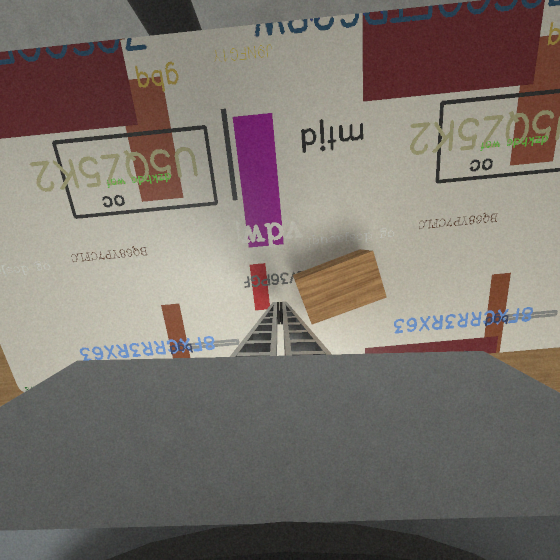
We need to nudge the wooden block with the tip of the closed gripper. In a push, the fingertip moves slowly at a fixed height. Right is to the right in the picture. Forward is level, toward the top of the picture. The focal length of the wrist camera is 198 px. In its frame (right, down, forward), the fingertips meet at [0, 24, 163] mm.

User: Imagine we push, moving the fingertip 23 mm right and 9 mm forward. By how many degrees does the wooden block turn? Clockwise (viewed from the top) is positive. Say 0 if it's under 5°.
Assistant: 0
